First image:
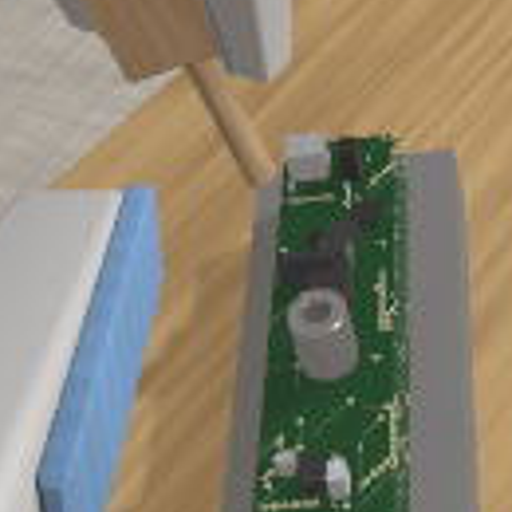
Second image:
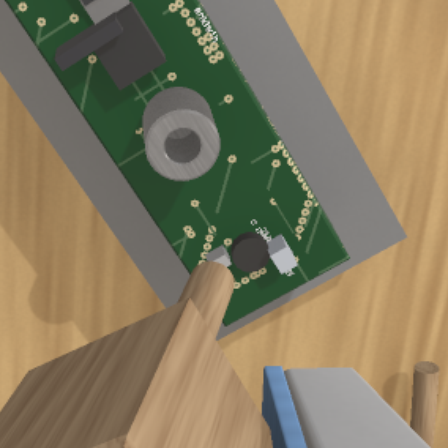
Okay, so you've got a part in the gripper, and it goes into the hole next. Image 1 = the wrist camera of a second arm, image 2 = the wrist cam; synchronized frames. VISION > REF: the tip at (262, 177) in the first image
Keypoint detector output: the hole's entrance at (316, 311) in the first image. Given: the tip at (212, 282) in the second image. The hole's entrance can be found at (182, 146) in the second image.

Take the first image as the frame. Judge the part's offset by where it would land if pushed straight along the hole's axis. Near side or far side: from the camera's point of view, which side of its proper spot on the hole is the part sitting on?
Near side
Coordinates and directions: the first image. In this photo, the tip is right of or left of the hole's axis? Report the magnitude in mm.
2 mm left
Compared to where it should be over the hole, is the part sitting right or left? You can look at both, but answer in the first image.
left
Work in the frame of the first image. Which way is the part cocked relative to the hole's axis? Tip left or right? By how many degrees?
9 degrees right
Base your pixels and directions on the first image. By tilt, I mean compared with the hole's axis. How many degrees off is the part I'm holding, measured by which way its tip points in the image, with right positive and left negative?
9°
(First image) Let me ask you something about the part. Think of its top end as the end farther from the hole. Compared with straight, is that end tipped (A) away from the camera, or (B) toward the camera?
A
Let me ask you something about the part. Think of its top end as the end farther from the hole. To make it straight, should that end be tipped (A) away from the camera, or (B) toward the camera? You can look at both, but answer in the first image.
B
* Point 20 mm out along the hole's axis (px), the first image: (293, 234)
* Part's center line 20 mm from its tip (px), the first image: (209, 78)
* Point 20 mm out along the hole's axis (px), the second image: (193, 196)
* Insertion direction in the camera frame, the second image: [0.00, -0.41, 0.91]
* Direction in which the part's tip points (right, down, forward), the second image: [0.27, -0.38, 0.88]
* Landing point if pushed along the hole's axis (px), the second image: (187, 169)
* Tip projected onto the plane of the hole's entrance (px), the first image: (308, 326)
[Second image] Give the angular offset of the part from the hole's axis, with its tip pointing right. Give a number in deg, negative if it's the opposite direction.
15
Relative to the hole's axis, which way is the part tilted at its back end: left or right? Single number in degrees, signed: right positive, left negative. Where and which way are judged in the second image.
-15
